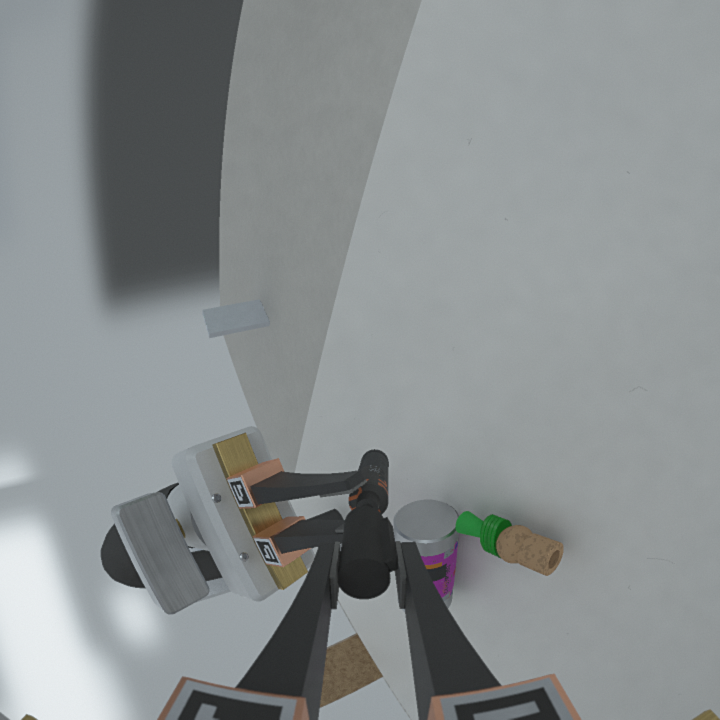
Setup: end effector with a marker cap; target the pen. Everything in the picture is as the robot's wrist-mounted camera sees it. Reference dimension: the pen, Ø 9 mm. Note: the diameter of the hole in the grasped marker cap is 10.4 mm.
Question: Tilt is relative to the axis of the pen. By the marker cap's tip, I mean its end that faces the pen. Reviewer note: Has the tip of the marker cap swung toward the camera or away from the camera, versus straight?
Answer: The tip has swung 4° toward the camera.

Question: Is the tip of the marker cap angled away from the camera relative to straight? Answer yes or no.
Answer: no

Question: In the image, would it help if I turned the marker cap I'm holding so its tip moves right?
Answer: Yes

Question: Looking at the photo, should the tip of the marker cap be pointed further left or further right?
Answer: It should be pointed further right.

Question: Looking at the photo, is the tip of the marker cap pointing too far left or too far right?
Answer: It's pointing too far left.
